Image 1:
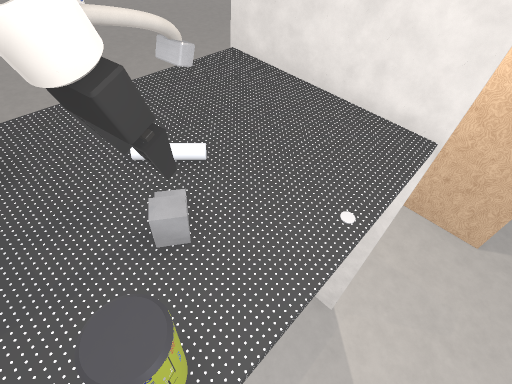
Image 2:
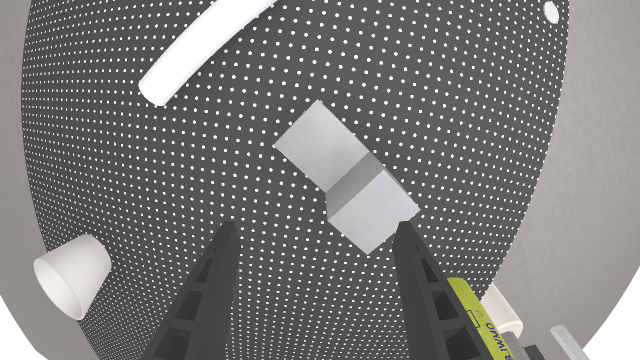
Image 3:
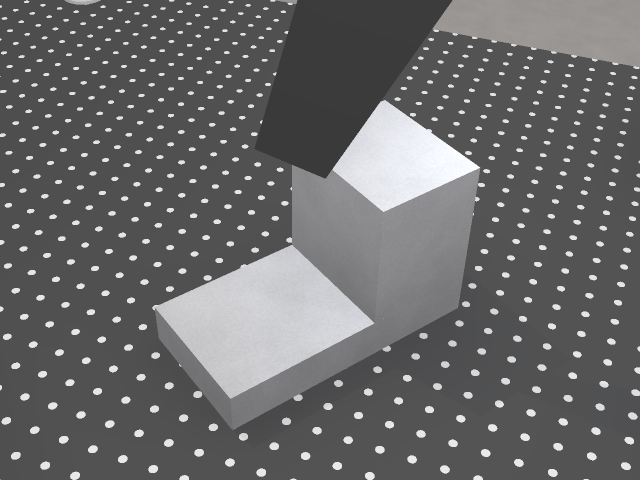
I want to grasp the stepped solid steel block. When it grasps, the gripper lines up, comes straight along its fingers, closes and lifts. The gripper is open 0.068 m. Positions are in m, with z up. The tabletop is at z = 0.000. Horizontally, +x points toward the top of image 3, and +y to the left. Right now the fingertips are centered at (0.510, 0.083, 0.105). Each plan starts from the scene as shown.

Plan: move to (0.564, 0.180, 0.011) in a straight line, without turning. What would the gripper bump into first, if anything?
Nothing

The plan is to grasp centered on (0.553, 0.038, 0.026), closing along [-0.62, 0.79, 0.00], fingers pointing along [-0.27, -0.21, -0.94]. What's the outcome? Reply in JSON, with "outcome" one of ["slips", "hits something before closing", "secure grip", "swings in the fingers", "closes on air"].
{"outcome": "hits something before closing"}

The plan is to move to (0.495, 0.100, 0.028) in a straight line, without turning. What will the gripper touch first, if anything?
The stepped solid steel block
